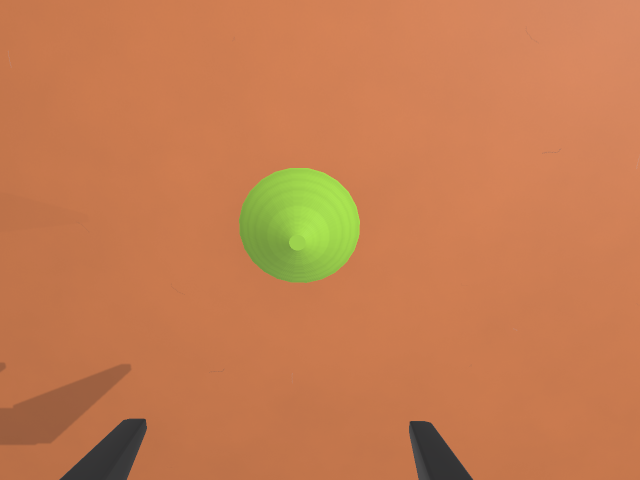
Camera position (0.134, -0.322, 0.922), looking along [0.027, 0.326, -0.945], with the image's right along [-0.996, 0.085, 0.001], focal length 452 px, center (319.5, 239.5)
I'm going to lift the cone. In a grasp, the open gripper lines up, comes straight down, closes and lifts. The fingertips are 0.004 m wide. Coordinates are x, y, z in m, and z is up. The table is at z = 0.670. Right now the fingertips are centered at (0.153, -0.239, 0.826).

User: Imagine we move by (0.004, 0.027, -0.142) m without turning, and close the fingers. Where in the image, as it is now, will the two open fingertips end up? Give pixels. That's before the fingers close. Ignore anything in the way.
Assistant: (238, 287) and (358, 288)

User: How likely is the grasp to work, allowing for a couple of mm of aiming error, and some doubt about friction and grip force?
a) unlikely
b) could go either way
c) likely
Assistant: a
